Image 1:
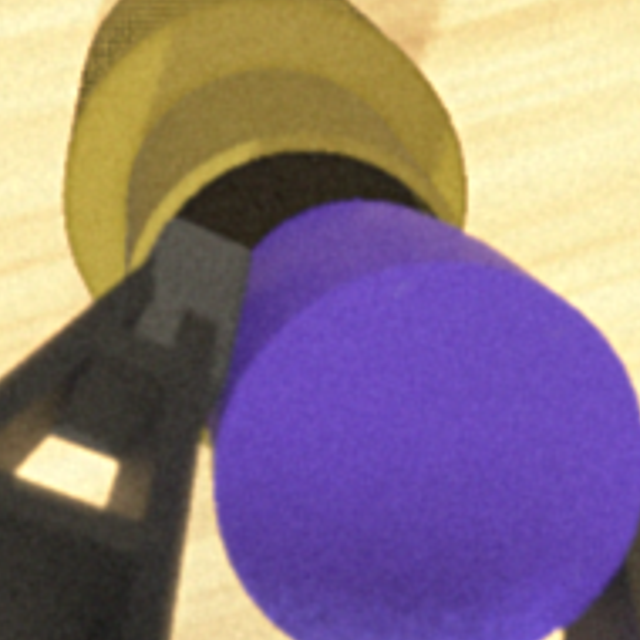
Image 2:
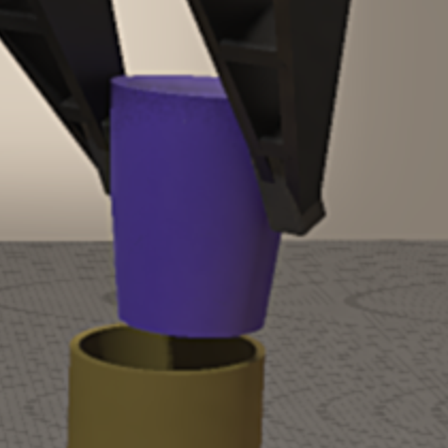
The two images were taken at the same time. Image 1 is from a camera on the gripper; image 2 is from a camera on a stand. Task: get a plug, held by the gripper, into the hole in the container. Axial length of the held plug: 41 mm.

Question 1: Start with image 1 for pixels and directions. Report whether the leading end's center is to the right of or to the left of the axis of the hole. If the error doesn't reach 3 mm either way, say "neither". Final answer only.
Right
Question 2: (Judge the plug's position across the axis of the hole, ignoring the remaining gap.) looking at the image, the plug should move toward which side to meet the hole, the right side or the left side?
the left side
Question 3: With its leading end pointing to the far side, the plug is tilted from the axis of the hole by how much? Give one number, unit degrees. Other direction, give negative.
1.4
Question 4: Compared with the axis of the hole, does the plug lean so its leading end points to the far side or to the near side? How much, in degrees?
Far side, 1.4 degrees
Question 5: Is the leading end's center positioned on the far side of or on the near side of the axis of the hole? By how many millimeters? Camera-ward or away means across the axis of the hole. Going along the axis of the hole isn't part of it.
Far side, 2.5 mm
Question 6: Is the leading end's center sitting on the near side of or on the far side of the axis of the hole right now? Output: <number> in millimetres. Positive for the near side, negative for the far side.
-2.5
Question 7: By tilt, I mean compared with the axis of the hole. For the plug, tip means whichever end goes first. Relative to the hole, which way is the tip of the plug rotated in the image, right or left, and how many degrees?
Left, 1.6 degrees
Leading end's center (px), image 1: (358, 333)
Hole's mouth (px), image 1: (306, 308)
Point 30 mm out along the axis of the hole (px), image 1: (340, 409)
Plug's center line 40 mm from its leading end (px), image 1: (433, 471)
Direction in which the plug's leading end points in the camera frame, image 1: [-0.24, -0.28, 0.93]
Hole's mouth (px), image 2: (167, 346)
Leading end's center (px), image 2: (191, 319)
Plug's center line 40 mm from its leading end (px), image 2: (205, 93)
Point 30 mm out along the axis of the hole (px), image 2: (173, 179)
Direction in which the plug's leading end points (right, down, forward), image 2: [-0.06, 0.99, 0.10]
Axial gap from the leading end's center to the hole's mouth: 5.6 mm
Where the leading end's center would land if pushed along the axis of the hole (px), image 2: (190, 350)
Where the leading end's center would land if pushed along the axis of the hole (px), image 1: (351, 317)
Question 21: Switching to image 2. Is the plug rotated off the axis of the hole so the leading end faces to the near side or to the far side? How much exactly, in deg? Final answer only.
Near side, 1.5 degrees
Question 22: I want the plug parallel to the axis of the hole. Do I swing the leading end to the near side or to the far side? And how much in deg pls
Far side, 1.5 degrees
